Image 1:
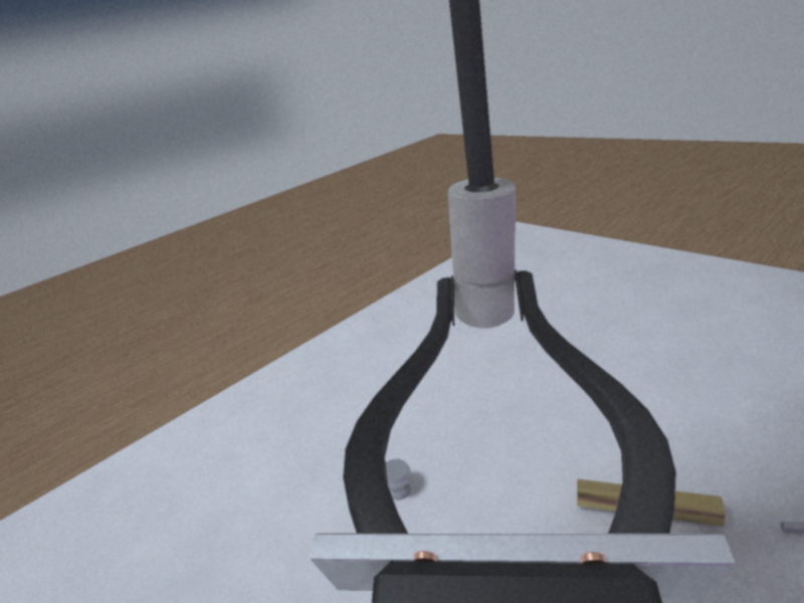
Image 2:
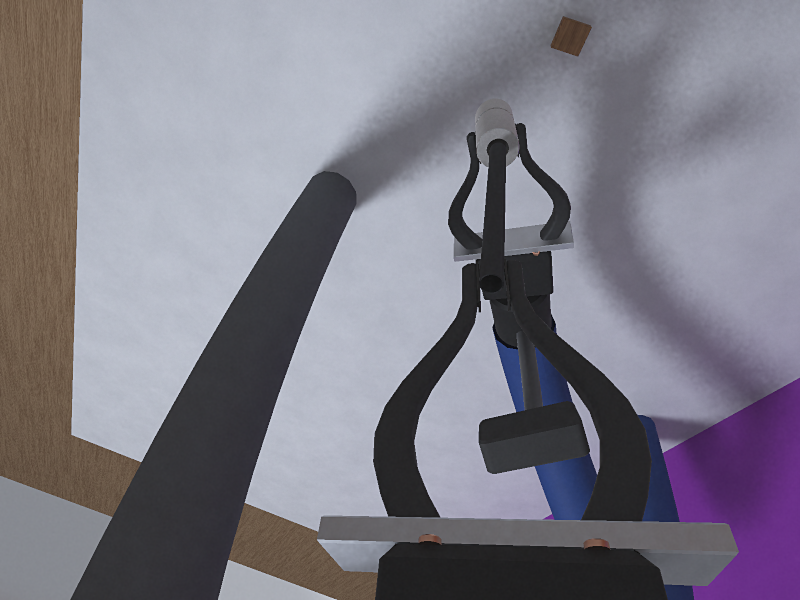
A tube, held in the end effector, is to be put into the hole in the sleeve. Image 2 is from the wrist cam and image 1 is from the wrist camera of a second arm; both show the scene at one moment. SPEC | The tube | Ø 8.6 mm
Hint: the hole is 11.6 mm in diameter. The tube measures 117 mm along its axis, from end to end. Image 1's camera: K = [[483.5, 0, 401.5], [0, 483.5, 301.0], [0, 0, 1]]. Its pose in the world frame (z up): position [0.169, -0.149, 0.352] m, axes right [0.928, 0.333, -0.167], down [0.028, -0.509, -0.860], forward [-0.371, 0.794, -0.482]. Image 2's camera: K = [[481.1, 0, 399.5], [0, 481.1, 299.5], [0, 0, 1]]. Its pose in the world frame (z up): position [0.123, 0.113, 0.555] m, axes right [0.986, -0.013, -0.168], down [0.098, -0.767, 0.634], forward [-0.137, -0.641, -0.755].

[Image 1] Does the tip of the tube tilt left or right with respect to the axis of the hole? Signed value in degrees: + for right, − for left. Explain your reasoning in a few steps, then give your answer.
Tip at [481, 183]
30 mm back along its center line: [472, 87]
If it were straight, that would be at [479, 86]
The difference has a component of 6.8 px left
At about 3.33 px/mm, that's 6.8 / 3.33 = 2.0 mm
Its back end leans asin(2.0 / 30) = 4° that way, so its tip points right
Final answer: 4
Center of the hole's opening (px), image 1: [481, 187]
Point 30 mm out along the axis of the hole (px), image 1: [479, 91]
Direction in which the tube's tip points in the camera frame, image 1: [0.17, 0.86, 0.48]
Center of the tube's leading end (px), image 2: [497, 150]
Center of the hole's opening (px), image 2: [497, 149]
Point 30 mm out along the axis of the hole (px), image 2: [500, 173]
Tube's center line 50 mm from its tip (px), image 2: [495, 194]
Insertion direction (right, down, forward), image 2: [0.11, -0.63, 0.77]
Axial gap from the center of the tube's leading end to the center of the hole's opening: 1.3 mm
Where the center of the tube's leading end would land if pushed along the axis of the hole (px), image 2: [497, 149]
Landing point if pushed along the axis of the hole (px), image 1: [481, 187]

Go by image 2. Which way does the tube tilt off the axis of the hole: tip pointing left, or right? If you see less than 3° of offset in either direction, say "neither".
Right

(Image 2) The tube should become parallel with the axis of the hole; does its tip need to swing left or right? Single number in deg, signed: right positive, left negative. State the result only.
-4
